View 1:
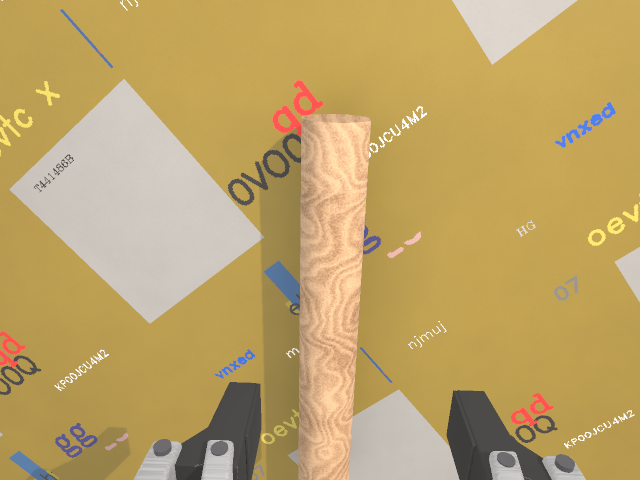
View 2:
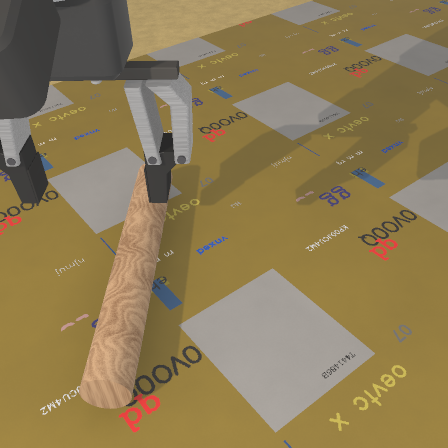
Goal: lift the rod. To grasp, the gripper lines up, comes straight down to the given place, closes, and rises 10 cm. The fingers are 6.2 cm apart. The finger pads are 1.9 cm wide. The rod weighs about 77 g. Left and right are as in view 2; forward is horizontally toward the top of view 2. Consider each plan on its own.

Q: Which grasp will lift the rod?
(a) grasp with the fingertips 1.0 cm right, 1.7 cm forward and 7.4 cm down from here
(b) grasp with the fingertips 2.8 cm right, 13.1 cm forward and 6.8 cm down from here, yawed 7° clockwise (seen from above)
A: (a)

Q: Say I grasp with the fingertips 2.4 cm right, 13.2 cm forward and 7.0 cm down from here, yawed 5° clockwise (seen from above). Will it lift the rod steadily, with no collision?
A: No.

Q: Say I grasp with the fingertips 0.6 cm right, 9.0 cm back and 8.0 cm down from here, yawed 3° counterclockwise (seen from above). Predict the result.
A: It's held firmly, and lifts cleanly.

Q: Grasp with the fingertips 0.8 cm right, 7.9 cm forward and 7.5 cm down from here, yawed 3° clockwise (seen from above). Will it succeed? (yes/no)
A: yes

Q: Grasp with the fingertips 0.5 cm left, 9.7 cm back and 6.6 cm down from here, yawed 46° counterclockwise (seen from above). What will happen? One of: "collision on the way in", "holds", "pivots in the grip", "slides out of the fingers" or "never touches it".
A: collision on the way in

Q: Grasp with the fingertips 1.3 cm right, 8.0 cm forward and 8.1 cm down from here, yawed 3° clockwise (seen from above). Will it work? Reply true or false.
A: true

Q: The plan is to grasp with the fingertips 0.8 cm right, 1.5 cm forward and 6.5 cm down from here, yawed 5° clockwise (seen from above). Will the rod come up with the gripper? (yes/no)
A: no

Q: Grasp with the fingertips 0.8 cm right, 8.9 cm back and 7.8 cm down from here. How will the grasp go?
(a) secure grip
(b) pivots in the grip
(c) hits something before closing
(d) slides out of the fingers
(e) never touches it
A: a

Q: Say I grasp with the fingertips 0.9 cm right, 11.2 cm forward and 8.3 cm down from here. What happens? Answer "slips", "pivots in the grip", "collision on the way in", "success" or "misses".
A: success
